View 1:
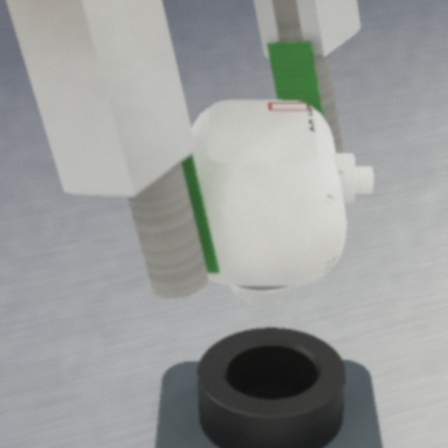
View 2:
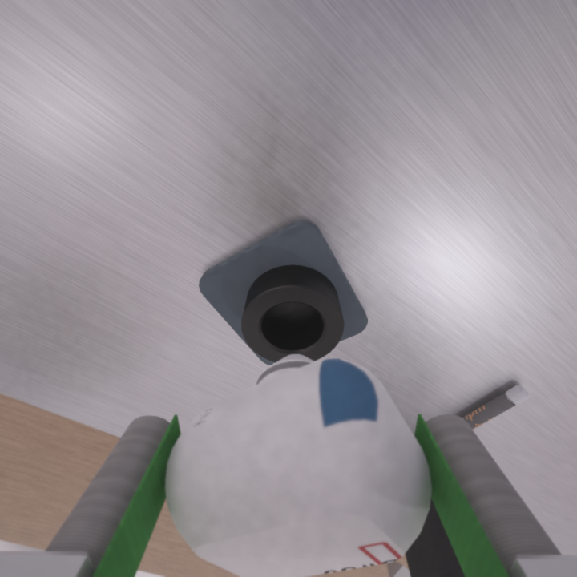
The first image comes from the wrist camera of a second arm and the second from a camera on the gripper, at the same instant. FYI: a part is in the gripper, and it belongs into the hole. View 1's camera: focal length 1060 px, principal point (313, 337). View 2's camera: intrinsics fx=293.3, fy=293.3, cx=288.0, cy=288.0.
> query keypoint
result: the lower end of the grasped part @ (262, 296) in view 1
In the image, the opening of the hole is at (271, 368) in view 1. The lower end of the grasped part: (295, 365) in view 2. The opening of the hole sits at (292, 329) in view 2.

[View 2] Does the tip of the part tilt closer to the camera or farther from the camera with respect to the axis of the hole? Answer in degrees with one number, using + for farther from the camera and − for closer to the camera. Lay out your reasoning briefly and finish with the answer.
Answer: If it were straight, the part would be seen about 47° from end-on
It's seen about 47° from end-on
Its back end leans 47 - 47 = 0°
So: 0
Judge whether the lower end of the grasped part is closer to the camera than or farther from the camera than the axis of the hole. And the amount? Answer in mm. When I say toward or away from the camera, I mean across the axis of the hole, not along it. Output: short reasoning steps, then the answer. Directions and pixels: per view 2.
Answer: View 2: tip at (295, 365), hole at (292, 329)
View 1: tip at (262, 296), hole at (271, 368)
Let g be the gap along the axis, d the offset away from view 2's camera, and s the offset to the right in view 2
s ≈ 1.1 mm
In view 2 it looks 10.9 mm out along the axis: 0.65 g + 0.76 d - 0.01 s = 10.9
In view 1 it looks 18.1 mm out along the axis: 0.8 g - 0.28 d + 0.53 s = 18.1
Solving: g = 20.7 mm, d = -3.4 mm
So: Closer, 3.4 mm
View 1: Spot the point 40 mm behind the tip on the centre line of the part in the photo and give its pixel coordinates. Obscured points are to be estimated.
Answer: (262, 150)
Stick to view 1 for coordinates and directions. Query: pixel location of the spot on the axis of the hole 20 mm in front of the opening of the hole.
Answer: (272, 304)
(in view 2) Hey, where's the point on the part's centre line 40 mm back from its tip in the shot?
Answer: (298, 520)
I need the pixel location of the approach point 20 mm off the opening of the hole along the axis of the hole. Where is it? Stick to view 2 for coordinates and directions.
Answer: (292, 370)
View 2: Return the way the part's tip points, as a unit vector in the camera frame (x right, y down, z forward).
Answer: [0.01, -0.54, 0.84]
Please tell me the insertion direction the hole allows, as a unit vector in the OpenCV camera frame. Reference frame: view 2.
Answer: [0.01, -0.54, 0.84]
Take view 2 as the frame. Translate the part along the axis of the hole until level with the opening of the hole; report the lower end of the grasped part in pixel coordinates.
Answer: (295, 322)
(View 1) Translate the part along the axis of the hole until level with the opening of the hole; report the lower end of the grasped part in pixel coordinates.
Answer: (262, 362)
